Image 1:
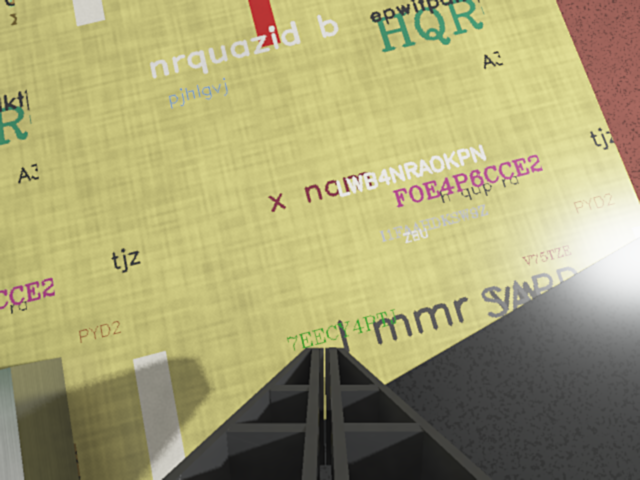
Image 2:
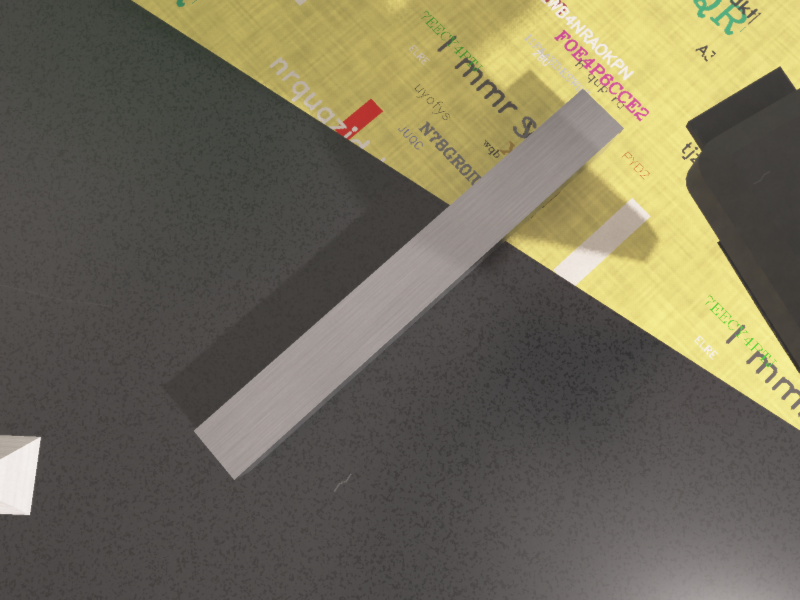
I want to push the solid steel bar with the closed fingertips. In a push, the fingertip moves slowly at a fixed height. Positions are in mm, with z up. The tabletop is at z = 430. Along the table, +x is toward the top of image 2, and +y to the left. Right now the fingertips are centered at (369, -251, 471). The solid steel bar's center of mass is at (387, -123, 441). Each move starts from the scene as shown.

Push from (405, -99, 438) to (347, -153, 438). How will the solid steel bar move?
It slides, and turns counterclockwise by about 35° (seen from above).

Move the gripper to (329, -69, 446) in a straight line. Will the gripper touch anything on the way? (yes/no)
yes

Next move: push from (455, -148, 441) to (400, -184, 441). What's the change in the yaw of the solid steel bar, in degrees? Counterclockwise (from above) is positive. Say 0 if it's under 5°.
-26
